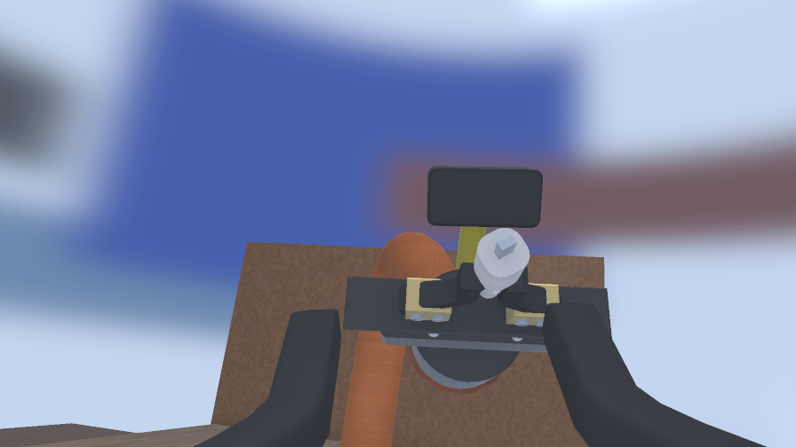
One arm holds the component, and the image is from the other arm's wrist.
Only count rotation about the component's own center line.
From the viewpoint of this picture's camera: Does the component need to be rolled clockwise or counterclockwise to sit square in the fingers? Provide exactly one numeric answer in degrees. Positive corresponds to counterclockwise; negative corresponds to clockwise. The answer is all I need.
-30

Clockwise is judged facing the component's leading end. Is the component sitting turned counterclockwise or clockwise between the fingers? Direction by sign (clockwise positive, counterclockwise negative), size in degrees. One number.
-30

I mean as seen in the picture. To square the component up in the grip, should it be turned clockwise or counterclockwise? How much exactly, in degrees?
Clockwise, 30°
